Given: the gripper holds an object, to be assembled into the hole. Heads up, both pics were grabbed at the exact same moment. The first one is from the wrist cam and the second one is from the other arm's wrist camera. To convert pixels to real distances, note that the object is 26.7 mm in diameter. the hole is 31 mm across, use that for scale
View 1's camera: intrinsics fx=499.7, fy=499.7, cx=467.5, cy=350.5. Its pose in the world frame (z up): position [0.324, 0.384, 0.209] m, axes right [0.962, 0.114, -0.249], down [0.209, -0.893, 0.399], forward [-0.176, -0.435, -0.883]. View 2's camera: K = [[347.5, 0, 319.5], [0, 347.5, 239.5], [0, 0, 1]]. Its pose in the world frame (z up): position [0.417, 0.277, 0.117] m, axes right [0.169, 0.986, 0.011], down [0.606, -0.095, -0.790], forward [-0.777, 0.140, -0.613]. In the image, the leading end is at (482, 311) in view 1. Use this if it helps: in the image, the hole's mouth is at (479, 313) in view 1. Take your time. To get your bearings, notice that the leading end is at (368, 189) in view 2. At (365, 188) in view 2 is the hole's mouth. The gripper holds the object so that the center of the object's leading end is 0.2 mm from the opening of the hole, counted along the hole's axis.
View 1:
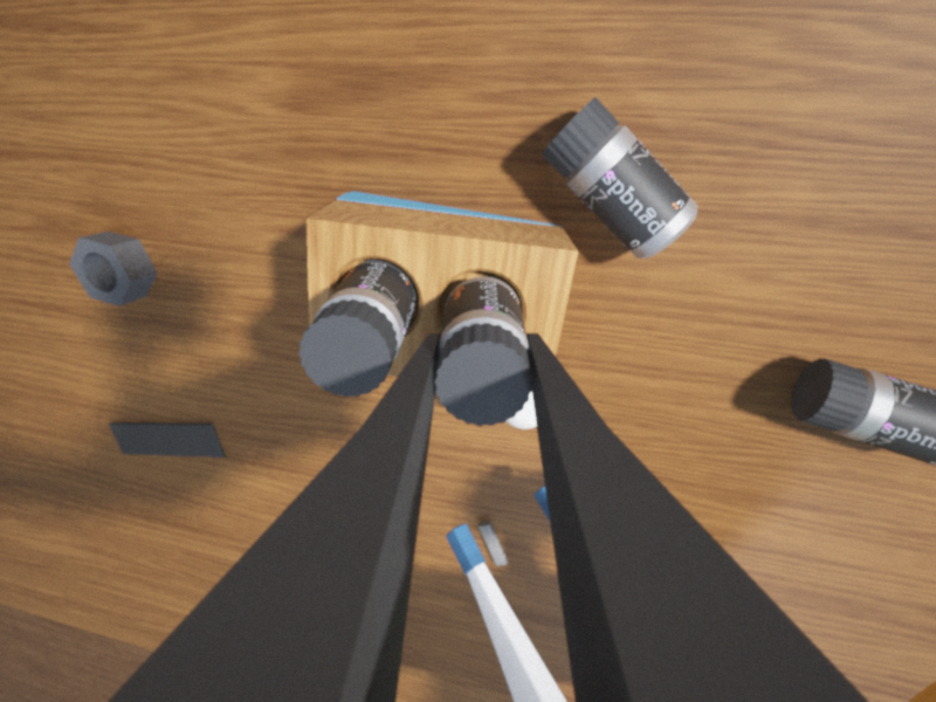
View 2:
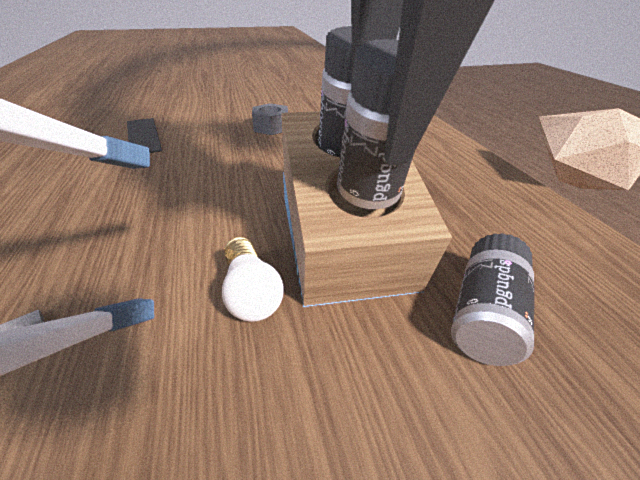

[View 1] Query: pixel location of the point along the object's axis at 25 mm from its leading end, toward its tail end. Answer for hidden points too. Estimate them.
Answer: (483, 340)

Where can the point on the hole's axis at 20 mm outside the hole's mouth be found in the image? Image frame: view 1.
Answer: (479, 336)

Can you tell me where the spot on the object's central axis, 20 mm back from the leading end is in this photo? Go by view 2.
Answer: (377, 149)

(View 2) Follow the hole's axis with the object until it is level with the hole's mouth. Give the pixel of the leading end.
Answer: (368, 189)

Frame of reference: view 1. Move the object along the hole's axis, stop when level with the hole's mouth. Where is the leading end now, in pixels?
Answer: (482, 310)

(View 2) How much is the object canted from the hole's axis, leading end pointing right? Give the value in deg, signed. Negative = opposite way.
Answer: -0.3

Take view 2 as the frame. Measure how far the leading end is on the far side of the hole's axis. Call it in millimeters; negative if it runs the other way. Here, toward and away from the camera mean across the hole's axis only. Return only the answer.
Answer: -0.3

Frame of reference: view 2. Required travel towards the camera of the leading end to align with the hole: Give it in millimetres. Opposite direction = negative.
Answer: -0.3
